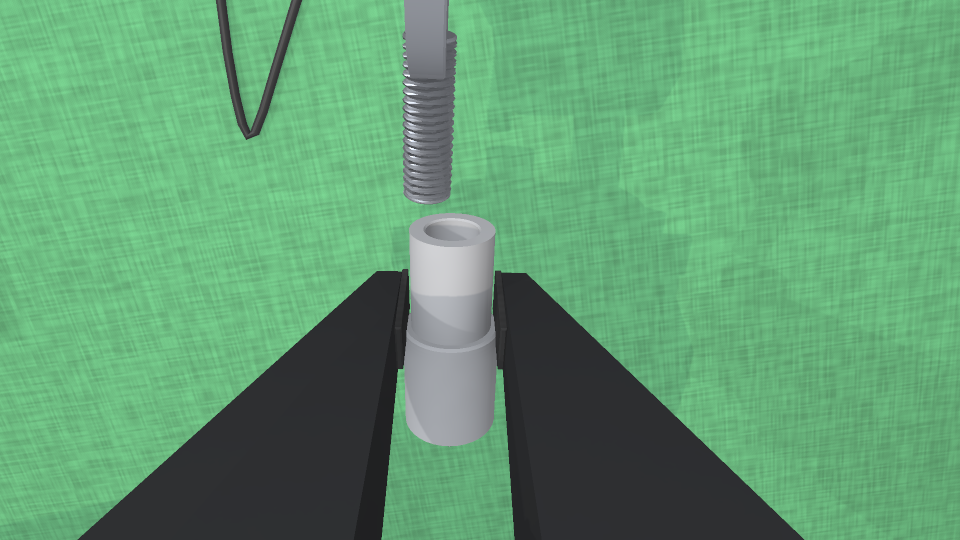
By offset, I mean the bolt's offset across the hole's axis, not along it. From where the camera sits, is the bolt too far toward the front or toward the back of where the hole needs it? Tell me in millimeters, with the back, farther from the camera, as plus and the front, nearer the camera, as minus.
+1 mm

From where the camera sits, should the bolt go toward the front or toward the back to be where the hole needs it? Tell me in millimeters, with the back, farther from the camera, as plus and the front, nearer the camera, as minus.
-1 mm

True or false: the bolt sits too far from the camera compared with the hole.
True

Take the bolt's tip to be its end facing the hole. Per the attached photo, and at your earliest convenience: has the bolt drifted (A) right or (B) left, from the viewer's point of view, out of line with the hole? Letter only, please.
B

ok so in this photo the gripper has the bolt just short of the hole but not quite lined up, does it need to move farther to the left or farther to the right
farther to the right

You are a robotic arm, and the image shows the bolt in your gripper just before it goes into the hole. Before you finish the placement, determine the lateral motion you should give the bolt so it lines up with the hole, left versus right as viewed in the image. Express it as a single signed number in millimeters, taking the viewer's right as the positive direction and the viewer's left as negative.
+4 mm

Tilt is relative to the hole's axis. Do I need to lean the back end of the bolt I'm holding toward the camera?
No.

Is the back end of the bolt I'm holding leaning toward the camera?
Yes.

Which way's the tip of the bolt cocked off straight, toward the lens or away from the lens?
Away
